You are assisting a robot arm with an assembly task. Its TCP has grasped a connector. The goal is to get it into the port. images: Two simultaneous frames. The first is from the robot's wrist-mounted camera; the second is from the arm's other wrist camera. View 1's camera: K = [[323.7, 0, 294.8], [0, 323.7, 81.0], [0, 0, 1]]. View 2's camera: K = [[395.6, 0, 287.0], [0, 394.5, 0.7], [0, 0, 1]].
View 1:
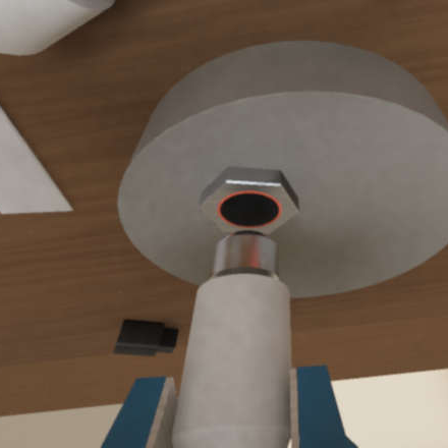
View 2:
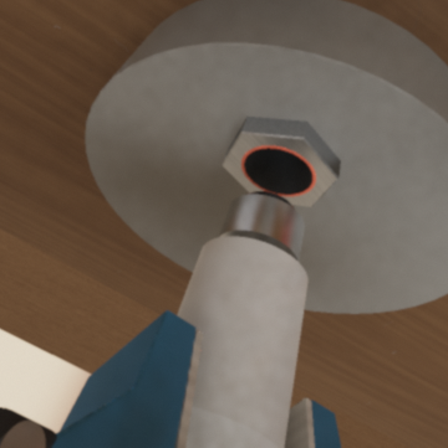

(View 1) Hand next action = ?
It's lined up and straight, so slide it straight in.
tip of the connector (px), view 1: [247, 241]
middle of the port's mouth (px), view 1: [249, 210]
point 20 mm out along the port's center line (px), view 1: [244, 277]
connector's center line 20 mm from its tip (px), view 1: [241, 322]
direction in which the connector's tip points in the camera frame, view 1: [-0.05, -0.59, 0.81]
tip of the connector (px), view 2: [268, 207]
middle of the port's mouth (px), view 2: [278, 172]
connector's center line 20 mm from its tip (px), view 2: [245, 300]
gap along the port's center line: 0.0102 m
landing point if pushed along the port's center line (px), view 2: [278, 172]
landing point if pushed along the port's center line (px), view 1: [249, 210]
